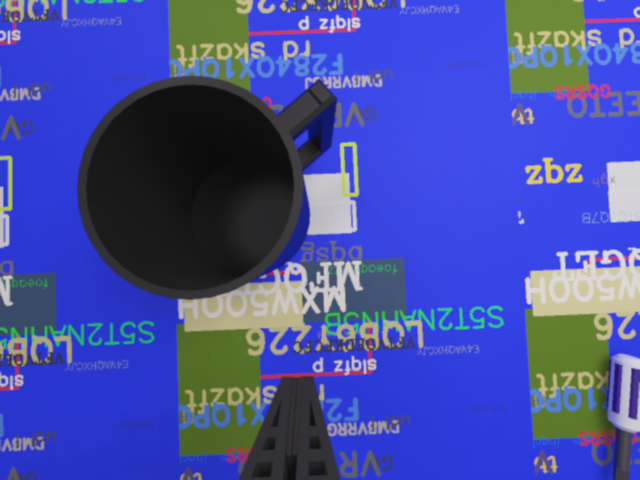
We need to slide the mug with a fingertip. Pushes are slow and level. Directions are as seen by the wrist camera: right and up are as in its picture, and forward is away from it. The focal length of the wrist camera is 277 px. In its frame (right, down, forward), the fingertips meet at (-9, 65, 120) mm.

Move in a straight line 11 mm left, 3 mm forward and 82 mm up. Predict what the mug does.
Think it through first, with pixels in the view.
The push goes from (298, 391) to (274, 202).
In the view, it goes mostly up.
The center of mass is at (241, 200). Projected to the push's height, it's at (218, 186).
The push's line passes right of the center of mass.
Pushing up, right of the center of mass, turns it counterclockwise.
Answer: It slides, and turns counterclockwise by about 20° (seen from above).

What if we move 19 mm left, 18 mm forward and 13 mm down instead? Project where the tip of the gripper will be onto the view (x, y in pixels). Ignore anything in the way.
(263, 397)

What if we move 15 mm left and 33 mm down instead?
(262, 467)
